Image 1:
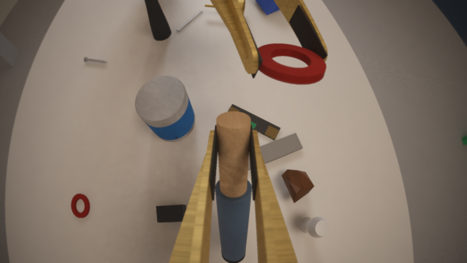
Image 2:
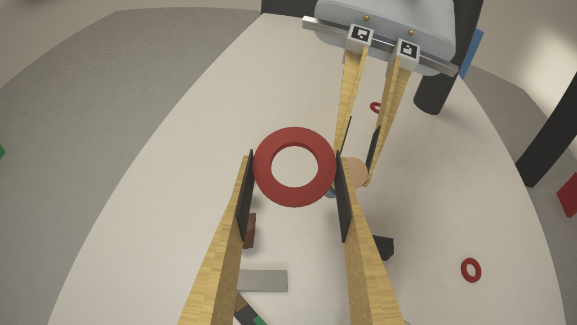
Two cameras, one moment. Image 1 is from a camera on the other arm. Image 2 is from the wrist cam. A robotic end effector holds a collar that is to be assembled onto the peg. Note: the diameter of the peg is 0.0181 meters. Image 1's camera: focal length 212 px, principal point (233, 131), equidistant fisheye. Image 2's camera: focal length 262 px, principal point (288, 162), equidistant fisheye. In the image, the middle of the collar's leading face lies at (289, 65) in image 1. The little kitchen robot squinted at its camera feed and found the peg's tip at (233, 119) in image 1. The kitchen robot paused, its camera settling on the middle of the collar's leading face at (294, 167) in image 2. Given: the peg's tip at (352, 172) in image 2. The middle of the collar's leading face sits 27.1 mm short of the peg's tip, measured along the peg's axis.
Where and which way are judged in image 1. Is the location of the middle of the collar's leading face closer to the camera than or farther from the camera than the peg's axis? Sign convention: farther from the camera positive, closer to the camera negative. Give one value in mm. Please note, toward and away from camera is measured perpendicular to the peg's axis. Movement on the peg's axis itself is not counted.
14

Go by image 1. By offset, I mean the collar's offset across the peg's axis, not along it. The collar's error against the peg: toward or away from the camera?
Away

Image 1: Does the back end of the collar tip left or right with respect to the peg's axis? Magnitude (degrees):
right, 3 degrees

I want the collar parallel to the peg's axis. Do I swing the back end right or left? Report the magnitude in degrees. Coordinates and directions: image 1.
left, 3 degrees

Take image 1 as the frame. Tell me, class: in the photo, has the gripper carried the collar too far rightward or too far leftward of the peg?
It has carried it too far rightward.

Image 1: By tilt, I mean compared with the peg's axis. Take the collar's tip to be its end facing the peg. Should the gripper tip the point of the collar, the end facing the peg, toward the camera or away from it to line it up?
Toward the camera

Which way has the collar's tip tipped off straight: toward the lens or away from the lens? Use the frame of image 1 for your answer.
Away from the lens, by 13°.
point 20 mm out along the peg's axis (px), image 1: (233, 83)
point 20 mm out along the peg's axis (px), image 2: (358, 168)
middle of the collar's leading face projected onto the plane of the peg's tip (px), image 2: (297, 173)
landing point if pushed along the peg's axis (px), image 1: (284, 111)
